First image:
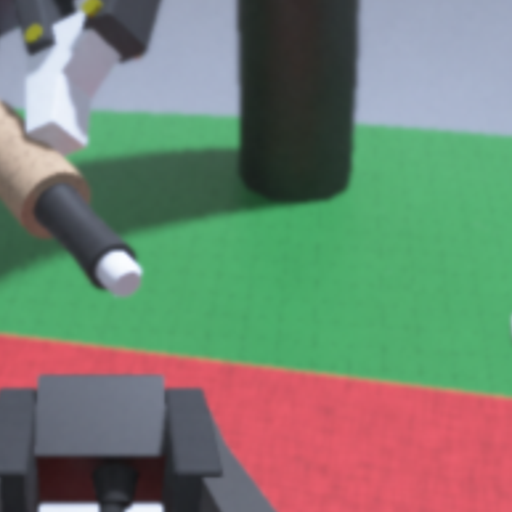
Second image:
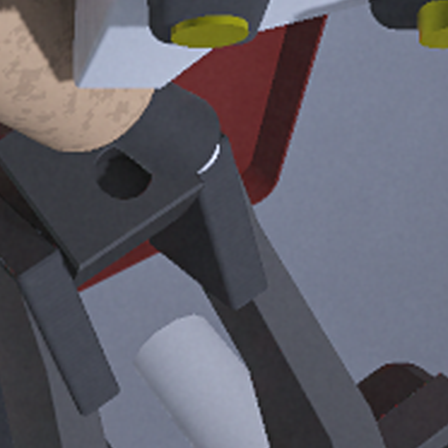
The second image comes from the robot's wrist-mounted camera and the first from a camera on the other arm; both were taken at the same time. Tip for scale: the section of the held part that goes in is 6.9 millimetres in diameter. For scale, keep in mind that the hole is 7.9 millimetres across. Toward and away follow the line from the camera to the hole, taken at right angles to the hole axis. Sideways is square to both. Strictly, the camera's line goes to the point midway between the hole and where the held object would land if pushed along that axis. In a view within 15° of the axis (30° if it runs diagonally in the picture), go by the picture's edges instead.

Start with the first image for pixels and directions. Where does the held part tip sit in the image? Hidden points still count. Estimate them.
(127, 283)

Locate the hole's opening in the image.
(114, 394)

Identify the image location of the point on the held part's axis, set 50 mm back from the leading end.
(16, 162)

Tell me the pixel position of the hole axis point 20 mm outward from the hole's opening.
(113, 302)

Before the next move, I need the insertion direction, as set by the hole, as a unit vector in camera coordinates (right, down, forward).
[0.00, 0.86, -0.50]

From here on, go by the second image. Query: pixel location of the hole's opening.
(122, 171)

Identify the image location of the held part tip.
(195, 148)

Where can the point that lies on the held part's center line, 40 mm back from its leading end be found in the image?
(34, 42)

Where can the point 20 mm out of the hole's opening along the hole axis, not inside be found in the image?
(147, 120)

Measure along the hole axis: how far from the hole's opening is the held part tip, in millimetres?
20.1 mm

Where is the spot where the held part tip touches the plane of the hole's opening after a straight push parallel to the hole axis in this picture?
(164, 196)

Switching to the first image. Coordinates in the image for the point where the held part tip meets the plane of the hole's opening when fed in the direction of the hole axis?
(129, 377)

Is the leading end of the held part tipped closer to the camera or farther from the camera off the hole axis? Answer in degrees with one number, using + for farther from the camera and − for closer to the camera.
-18

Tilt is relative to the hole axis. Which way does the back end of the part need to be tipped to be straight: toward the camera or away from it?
The back end needs to be tipped toward the camera.

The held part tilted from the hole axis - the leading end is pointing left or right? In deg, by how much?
Right, 28°

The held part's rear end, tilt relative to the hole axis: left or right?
Left

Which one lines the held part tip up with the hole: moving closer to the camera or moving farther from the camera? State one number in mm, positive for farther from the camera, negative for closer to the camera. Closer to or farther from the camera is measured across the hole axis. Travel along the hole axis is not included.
6.2

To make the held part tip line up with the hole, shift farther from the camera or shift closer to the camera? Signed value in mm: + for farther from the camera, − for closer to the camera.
6.2

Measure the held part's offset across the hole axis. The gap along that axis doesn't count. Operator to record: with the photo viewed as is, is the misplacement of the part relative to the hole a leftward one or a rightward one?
Rightward

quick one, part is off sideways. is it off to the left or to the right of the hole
to the right
